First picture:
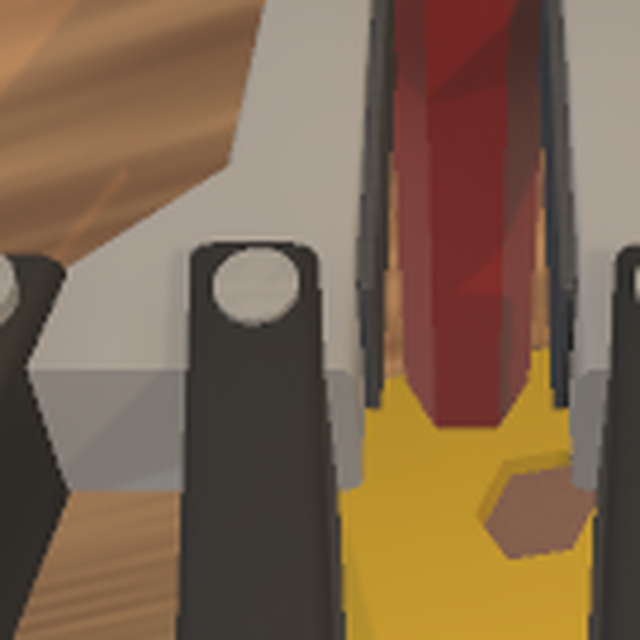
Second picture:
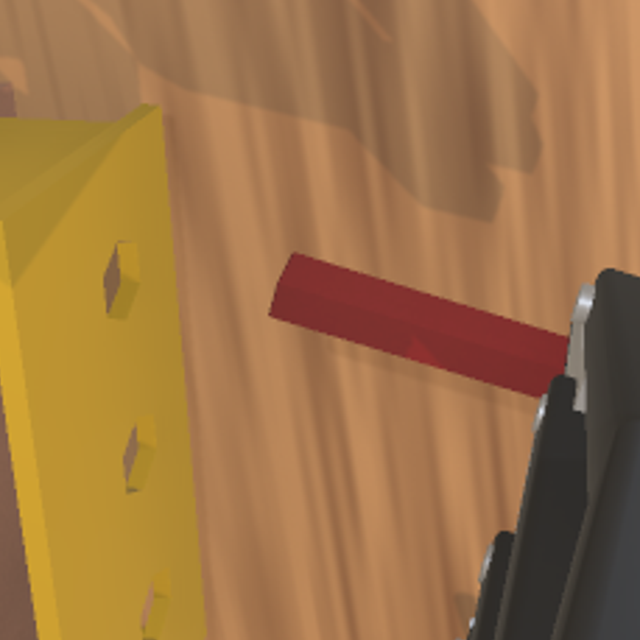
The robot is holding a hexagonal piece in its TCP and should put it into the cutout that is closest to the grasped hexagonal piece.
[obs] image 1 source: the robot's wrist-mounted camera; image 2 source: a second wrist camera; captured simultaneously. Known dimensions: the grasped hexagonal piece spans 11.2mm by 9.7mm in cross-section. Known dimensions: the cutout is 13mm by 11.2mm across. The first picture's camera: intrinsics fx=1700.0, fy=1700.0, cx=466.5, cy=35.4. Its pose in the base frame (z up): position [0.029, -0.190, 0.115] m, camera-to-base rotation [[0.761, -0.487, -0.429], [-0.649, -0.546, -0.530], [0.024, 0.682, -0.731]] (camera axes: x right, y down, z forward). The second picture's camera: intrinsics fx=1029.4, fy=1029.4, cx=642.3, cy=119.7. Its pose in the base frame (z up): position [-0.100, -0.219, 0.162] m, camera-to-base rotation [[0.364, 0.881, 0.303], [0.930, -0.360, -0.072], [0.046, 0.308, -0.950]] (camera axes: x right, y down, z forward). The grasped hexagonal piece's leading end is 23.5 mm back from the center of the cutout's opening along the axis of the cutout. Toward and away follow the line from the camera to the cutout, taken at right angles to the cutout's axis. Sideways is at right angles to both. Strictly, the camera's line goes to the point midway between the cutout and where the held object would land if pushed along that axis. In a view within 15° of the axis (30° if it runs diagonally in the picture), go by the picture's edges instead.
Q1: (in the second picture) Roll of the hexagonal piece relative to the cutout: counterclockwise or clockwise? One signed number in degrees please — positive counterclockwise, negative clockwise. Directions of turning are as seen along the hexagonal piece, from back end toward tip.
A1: -2
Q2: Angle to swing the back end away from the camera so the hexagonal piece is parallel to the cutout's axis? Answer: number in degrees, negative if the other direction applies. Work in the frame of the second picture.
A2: -4
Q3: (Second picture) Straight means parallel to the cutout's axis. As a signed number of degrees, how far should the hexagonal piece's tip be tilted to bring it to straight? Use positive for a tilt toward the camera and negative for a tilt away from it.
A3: -4°
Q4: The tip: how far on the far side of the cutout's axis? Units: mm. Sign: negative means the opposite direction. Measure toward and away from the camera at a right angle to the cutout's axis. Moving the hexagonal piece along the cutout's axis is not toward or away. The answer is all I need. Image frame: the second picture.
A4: -1.4
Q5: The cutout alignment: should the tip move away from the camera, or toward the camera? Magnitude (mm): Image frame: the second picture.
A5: Away, 1.4 mm
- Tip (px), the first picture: [467, 382]
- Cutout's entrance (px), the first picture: [537, 503]
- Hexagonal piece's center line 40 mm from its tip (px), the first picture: [467, 83]
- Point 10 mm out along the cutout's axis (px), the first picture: [512, 449]
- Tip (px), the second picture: [283, 285]
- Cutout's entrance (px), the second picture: [122, 280]
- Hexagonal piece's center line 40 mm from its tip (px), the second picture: [544, 365]
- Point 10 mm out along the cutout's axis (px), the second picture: [192, 282]
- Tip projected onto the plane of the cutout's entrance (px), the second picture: [118, 279]
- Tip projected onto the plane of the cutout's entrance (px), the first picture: [530, 516]
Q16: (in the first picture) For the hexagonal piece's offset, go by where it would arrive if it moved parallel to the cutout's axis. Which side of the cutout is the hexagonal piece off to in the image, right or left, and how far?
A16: Left, 1.1 mm
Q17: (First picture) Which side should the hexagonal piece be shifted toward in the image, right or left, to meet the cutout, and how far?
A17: Right, 1.1 mm
